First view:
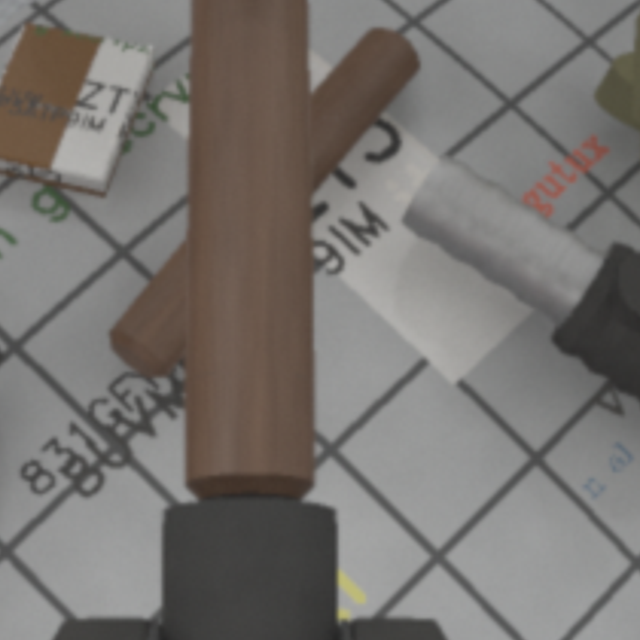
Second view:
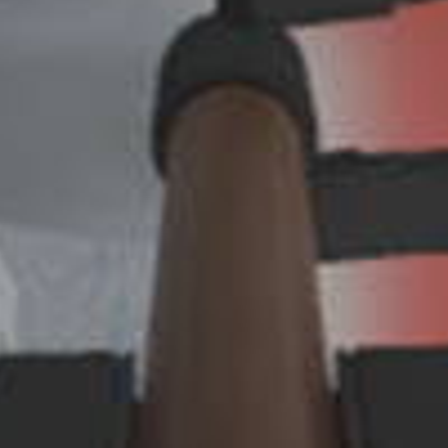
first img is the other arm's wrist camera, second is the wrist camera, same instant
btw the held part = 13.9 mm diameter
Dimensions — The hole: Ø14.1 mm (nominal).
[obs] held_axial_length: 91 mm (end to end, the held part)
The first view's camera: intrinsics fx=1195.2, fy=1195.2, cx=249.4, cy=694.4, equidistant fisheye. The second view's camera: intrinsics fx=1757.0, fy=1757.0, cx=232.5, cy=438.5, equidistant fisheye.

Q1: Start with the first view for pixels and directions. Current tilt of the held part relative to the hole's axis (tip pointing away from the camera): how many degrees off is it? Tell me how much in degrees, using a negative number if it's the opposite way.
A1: 0

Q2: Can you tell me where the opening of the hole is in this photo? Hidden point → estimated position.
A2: (249, 512)

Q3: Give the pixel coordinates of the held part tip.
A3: (249, 501)

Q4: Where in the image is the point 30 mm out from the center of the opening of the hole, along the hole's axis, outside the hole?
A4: (249, 245)

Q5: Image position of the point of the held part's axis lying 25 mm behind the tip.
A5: (249, 278)

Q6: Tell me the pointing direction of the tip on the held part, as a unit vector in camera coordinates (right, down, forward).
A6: [0.00, 1.00, -0.01]

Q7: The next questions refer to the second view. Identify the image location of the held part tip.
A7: (234, 143)

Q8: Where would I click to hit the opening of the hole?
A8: (235, 140)

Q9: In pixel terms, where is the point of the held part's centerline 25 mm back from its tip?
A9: (235, 218)

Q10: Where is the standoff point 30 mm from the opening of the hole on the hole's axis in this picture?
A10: (237, 231)

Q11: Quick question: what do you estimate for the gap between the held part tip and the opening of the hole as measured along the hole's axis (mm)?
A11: 1.2

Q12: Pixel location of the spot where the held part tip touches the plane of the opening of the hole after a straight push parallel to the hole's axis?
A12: (234, 140)

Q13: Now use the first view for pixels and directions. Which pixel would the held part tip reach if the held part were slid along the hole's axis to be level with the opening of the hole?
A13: (249, 512)
